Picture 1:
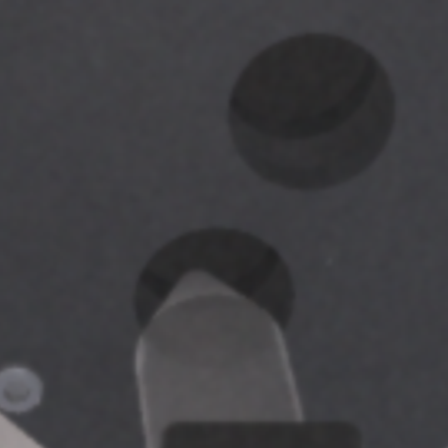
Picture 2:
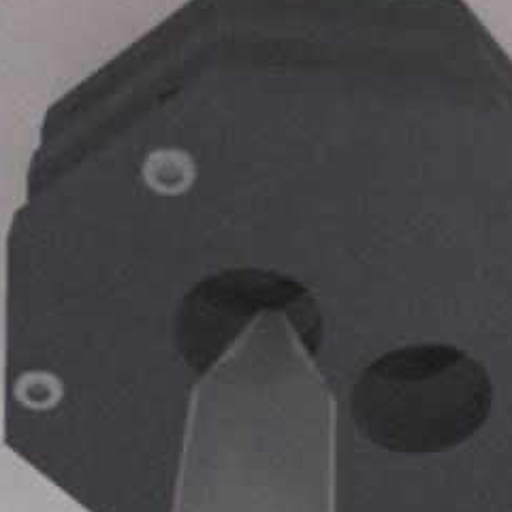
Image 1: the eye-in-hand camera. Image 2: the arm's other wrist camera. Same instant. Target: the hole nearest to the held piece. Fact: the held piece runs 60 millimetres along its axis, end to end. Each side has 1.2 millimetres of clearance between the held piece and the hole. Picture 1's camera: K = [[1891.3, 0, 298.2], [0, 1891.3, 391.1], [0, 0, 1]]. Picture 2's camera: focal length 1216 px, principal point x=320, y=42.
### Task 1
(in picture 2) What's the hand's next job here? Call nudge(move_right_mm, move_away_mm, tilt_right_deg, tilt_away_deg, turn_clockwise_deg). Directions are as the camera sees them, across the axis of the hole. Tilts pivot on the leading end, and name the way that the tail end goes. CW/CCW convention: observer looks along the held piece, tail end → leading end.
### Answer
nudge(-2.9, 2.1, 4, -2, 0)
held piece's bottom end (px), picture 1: x=196, y=285
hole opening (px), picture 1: x=214, y=299
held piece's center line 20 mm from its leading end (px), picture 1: x=215, y=382
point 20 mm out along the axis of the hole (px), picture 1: x=228, y=386
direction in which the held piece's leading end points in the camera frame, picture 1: [-0.15, -0.58, 0.80]
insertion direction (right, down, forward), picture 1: [-0.11, -0.52, 0.85]
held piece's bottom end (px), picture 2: x=271, y=321
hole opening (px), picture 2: x=248, y=329
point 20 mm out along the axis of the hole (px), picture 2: x=247, y=445
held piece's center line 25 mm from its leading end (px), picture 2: x=256, y=477
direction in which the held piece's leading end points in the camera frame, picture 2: [0.03, -0.47, 0.88]
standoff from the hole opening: 1.2 mm
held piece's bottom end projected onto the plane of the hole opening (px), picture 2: x=270, y=315
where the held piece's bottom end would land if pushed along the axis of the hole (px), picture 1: x=195, y=280
